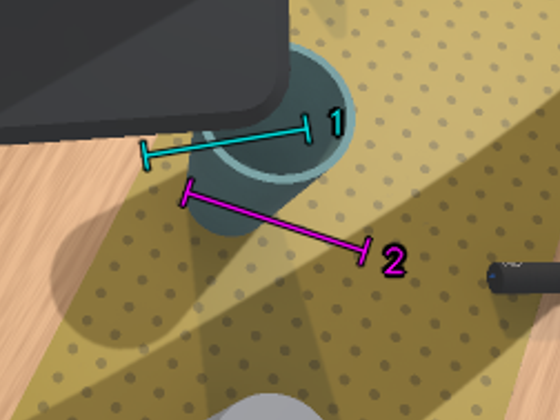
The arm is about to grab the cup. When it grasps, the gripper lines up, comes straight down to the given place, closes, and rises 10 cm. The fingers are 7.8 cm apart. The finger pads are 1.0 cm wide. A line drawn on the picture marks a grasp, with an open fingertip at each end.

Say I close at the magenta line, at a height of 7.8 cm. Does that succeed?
No.
